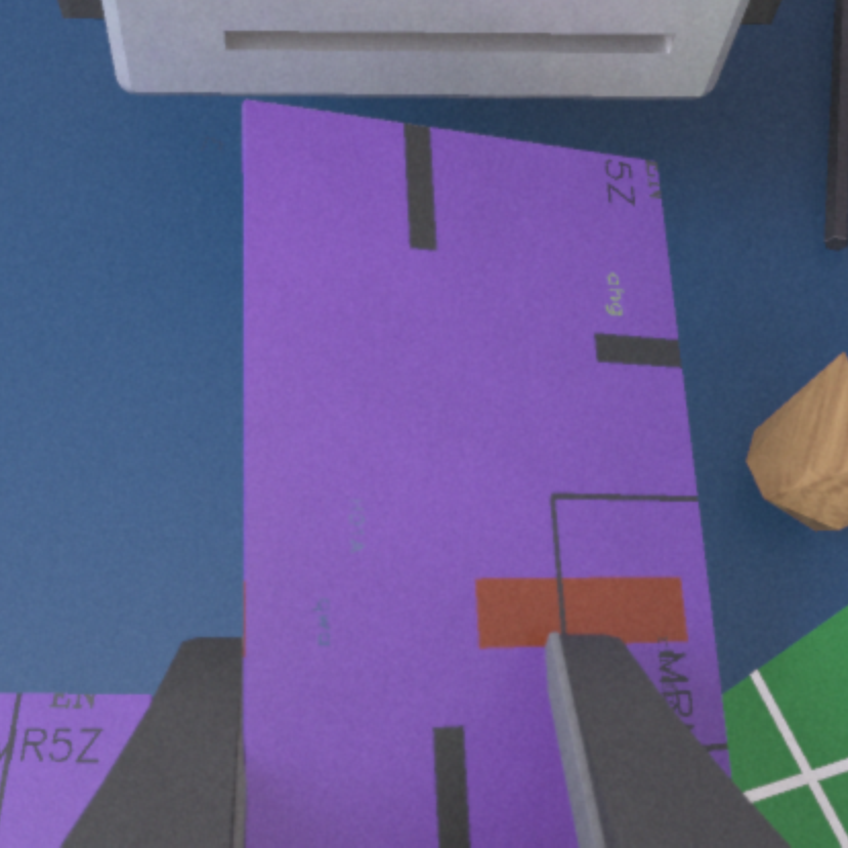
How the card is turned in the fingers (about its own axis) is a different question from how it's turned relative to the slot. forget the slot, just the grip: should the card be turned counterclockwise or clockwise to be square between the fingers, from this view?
counterclockwise

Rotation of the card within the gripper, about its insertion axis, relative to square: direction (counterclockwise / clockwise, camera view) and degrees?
clockwise, 18°

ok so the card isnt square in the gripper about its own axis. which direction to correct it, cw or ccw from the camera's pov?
ccw

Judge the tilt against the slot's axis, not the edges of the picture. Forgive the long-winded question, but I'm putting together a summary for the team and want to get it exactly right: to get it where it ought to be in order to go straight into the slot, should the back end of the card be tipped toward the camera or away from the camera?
Toward

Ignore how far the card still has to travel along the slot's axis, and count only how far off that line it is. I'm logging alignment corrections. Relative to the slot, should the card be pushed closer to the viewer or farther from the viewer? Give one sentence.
It should be pushed closer to the viewer.

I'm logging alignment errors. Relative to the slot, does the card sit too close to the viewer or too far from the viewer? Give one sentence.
It sits too far from the viewer.

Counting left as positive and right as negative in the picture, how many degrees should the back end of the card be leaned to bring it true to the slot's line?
-3°

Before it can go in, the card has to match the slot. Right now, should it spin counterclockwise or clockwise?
counterclockwise
